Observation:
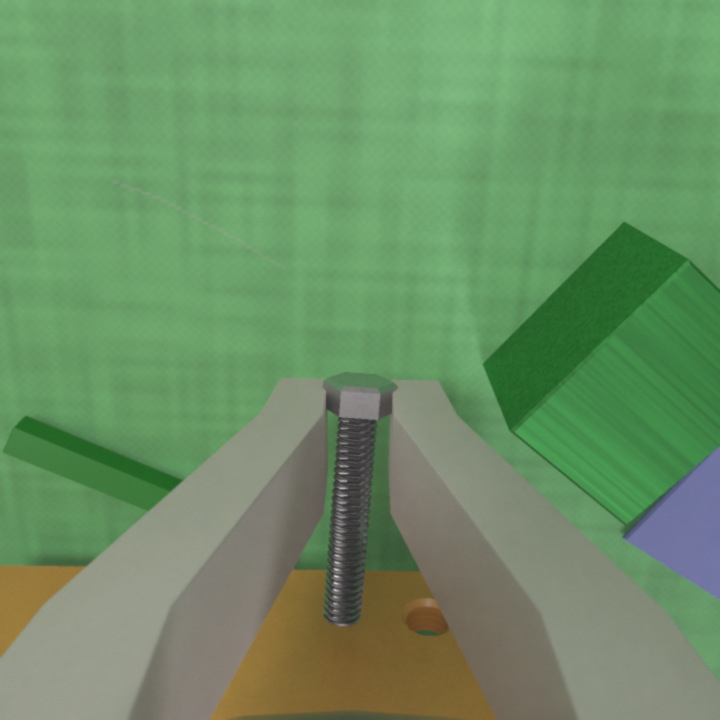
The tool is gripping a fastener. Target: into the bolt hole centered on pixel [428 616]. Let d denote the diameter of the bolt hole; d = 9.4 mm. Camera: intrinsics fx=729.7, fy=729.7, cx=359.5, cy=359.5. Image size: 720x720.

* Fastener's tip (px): (341, 617)
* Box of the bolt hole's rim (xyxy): [406, 602, 449, 631]
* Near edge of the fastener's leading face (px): (340, 627)
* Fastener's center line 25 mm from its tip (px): (350, 504)
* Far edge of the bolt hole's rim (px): (427, 602)
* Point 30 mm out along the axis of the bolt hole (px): (435, 497)
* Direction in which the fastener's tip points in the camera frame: [-0.08, 0.97, 0.22]
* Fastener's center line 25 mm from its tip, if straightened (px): (342, 514)
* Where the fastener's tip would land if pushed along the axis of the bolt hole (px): (341, 636)
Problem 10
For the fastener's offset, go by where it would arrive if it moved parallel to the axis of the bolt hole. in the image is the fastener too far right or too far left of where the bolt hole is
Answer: too far left
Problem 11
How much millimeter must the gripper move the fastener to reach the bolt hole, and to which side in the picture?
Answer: 18.2 mm to the right
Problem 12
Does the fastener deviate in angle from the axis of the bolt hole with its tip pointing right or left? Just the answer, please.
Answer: Left
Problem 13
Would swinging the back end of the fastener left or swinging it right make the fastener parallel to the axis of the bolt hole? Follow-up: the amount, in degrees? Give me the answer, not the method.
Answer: 3° left
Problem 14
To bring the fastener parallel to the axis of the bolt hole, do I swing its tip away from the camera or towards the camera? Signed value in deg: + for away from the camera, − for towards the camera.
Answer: 9
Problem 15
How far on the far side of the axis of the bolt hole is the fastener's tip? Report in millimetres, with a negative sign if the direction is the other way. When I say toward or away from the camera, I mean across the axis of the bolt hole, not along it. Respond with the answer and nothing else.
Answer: -7.3
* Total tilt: 10°
